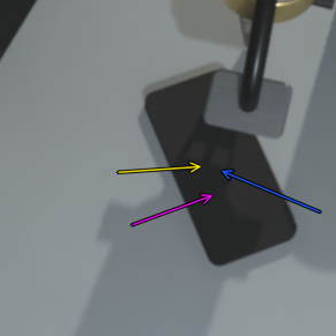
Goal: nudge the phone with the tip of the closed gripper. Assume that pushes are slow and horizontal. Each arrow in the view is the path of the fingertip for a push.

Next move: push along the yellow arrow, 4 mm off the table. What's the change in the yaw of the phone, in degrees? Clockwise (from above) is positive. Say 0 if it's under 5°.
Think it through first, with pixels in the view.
The push goes from [118, 172] to [199, 166].
In the view, it goes mostly right.
The center of mass is at [218, 164].
The push's line passes through the center of mass.
Pushing right, through the center of mass, slides it with almost no turn.
Answer: 0
